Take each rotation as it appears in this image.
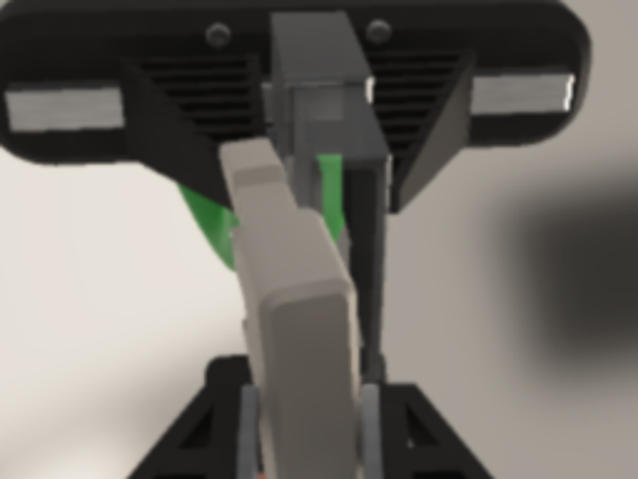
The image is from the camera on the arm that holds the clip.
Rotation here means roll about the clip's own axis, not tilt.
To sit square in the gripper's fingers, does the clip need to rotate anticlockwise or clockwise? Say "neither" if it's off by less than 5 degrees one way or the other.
neither

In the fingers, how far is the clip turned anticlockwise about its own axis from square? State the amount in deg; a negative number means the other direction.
4
